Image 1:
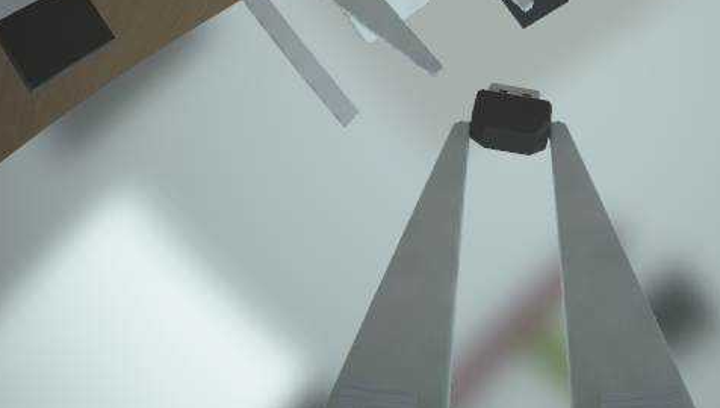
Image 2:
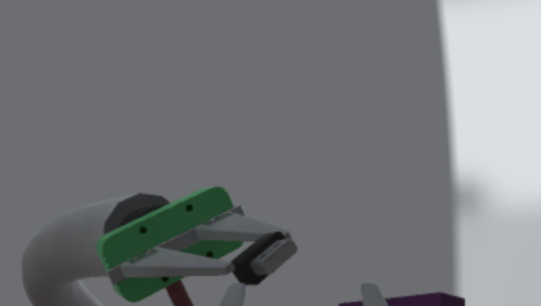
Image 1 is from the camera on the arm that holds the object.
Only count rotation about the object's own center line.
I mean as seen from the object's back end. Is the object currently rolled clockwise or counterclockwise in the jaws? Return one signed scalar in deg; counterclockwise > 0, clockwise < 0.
-9
